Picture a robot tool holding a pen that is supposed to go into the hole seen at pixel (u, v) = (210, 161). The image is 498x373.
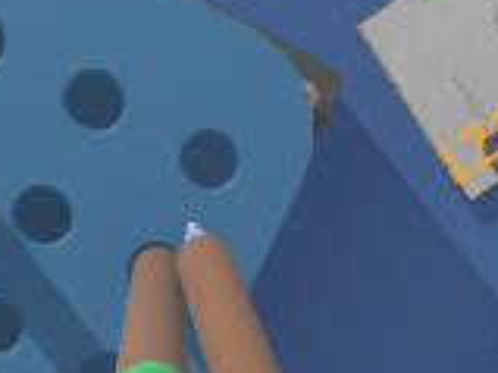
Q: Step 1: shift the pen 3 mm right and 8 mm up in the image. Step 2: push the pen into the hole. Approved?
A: No. Tilt the pen's rear end 5 degrees left and 11 degrees up in the image, pivoting on its leading end. Then make that move, and push it straight in.
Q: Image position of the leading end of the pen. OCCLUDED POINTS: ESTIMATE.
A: [191, 225]
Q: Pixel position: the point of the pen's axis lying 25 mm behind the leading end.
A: [210, 278]
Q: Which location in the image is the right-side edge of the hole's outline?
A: [238, 161]
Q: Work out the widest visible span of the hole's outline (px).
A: 56
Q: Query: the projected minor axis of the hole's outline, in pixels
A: 54
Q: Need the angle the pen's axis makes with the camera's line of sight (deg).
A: 17
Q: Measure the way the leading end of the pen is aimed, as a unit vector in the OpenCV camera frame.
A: [-0.22, -0.47, 0.85]
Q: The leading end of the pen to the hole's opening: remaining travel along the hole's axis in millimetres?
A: Unclear from nearly end-on: probably 6 to 32 mm. A look from the side would help.
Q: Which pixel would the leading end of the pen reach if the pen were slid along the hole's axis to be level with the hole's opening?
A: [190, 217]
